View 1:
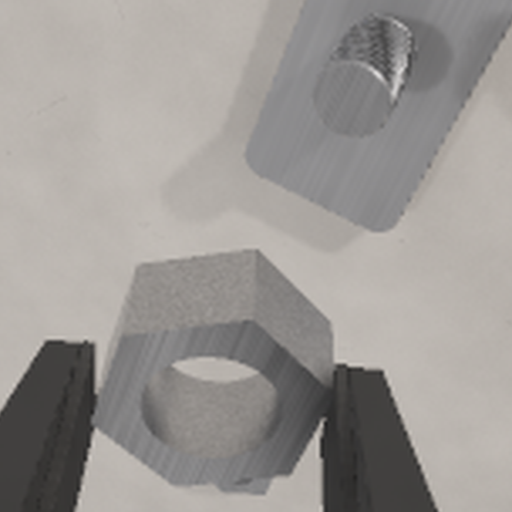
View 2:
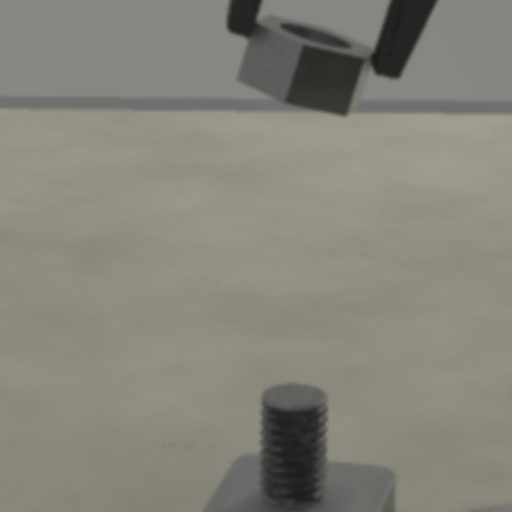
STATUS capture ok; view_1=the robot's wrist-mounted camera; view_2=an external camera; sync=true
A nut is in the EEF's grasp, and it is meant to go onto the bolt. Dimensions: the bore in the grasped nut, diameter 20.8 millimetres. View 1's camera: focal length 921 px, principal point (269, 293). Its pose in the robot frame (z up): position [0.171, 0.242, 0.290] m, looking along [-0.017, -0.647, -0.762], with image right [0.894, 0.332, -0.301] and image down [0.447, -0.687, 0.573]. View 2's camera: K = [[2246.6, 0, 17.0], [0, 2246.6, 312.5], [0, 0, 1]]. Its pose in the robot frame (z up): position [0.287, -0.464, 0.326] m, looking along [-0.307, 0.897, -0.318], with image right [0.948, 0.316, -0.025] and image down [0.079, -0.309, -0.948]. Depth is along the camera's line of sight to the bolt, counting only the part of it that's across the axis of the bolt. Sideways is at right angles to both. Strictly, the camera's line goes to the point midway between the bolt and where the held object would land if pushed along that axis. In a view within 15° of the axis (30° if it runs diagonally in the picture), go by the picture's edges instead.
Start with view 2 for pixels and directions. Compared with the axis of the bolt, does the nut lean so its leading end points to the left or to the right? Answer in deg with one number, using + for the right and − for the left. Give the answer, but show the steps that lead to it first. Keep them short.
Leading end at (297, 94)
10 mm back along its center line: (308, 60)
If it were straight, that would be at (297, 58)
The difference has a component of 10.4 px to the right
At about 3.65 px/mm, that's 10.4 / 3.65 = 2.8 mm
Its rear end leans asin(2.8 / 10) = 16° that way, so its leading end points to the left
Final answer: -16
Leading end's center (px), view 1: (218, 334)
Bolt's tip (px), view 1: (351, 101)
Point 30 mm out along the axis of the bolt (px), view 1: (317, 160)
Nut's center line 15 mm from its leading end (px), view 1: (212, 400)
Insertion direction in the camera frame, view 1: [0.30, -0.57, 0.76]
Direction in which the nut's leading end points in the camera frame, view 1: [0.02, -0.61, 0.79]
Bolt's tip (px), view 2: (294, 394)
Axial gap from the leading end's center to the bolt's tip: 89.4 mm
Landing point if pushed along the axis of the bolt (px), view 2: (292, 395)
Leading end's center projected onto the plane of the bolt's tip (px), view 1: (348, 104)
